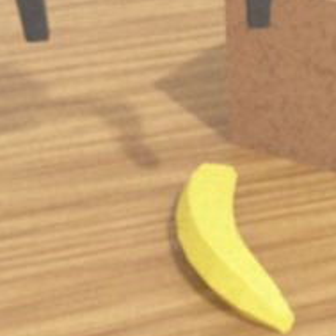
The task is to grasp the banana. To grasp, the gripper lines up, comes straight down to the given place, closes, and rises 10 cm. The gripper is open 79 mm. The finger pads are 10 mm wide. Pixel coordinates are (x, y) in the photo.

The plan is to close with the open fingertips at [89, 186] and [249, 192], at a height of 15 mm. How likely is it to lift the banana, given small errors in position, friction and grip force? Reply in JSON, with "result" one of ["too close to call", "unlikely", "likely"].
{"result": "too close to call"}
